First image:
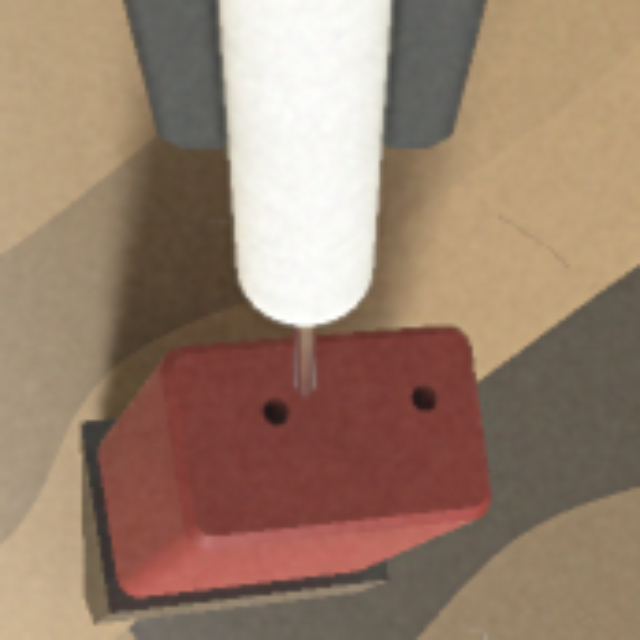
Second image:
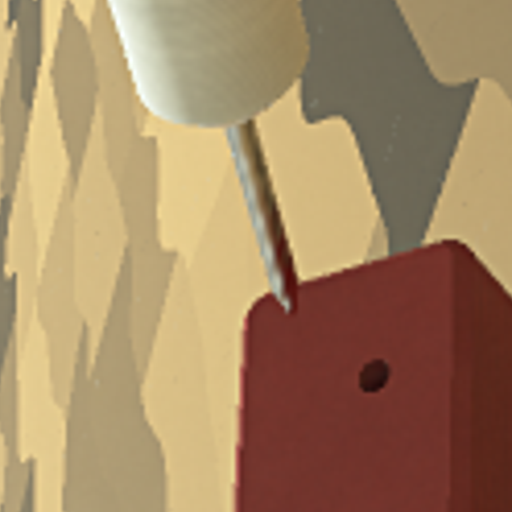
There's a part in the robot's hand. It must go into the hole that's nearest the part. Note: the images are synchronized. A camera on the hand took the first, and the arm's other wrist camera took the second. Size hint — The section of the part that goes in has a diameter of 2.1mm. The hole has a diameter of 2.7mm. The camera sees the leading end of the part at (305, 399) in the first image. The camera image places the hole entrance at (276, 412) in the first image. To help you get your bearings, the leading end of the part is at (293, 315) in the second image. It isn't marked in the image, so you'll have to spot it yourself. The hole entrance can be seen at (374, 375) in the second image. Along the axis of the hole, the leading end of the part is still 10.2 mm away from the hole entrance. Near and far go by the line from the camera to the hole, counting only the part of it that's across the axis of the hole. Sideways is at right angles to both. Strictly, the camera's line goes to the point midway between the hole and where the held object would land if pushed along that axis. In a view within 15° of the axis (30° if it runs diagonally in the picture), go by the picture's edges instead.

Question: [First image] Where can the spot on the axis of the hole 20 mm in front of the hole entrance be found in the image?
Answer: (333, 361)
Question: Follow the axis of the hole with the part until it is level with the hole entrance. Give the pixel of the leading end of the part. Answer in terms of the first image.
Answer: (277, 422)
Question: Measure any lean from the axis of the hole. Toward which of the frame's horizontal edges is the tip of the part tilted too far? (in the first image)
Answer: Toward the bottom edge
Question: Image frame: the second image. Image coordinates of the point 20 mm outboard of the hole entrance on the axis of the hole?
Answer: (234, 242)
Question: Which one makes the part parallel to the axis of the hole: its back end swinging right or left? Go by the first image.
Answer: Right
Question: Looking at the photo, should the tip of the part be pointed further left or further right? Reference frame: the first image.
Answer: It should be pointed further left.
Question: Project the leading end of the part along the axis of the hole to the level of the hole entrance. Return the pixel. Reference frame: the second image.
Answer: (361, 379)
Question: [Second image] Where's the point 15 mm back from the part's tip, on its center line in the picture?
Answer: (247, 153)
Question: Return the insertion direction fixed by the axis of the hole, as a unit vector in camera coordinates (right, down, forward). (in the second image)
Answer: [0.55, 0.30, 0.78]
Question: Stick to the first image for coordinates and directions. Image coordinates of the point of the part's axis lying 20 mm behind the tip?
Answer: (305, 279)
